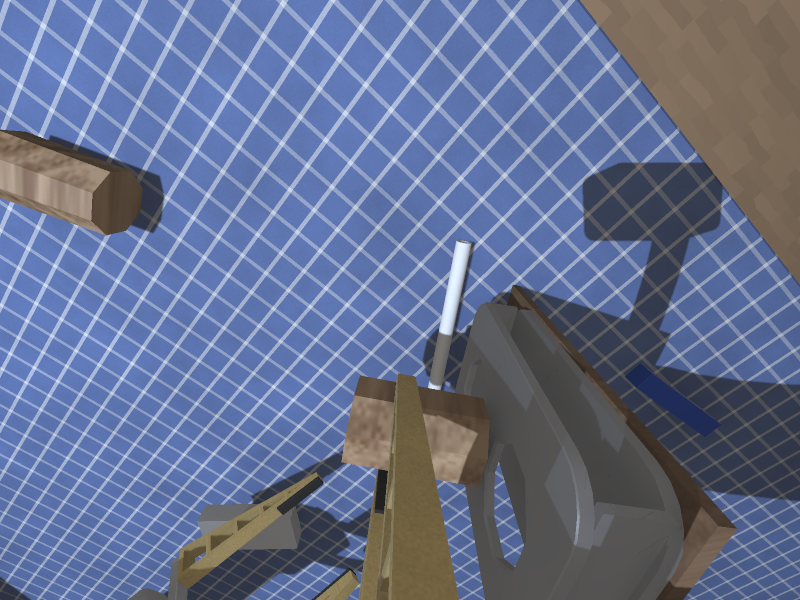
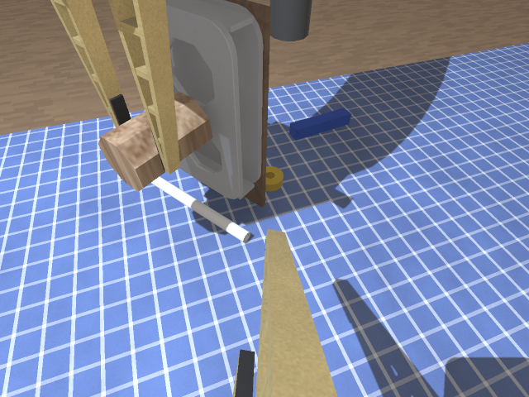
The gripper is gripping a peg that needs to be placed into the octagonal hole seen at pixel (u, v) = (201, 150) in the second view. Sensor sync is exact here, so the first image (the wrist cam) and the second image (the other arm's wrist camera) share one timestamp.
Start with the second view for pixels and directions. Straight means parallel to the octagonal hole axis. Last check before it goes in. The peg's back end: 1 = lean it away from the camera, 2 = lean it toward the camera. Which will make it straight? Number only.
2
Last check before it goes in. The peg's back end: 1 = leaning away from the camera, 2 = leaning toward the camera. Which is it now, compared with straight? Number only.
1
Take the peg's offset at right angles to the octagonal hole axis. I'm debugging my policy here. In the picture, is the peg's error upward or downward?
Upward
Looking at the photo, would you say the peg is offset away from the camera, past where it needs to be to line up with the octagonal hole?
No
